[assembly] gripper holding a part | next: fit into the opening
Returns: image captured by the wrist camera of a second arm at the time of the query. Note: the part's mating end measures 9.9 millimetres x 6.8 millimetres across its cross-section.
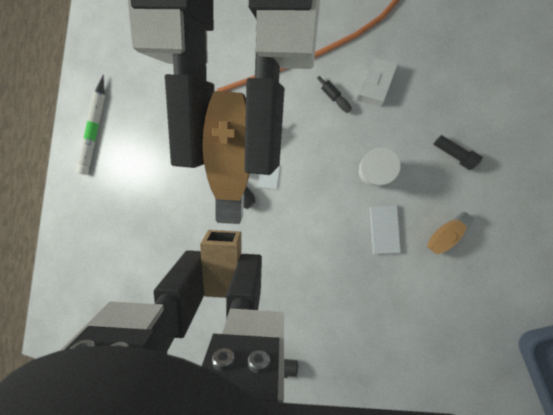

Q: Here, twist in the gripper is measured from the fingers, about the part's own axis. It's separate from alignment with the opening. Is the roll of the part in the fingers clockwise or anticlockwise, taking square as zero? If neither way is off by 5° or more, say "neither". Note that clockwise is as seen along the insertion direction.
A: Anticlockwise
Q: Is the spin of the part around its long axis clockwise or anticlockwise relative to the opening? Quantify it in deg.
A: Anticlockwise, 1°
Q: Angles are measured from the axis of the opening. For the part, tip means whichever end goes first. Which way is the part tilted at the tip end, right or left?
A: Left
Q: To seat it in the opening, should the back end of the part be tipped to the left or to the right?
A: left
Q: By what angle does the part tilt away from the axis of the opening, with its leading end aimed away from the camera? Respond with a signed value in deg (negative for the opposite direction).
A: -5
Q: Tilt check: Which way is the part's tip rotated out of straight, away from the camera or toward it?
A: The tip is rotated 5° toward the camera.
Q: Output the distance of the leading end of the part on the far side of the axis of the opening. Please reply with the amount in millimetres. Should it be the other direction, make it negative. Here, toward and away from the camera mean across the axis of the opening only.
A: +1
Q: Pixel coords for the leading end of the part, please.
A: (229, 220)
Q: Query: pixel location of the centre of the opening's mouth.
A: (221, 236)
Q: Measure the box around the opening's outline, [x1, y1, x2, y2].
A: [206, 231, 236, 242]
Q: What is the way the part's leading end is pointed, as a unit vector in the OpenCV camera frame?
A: [-0.06, 0.94, 0.32]
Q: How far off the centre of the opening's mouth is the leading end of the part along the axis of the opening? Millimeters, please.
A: 6 mm
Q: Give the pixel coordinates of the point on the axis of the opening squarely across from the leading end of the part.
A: (220, 222)
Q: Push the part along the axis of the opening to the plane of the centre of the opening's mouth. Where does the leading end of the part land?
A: (230, 234)
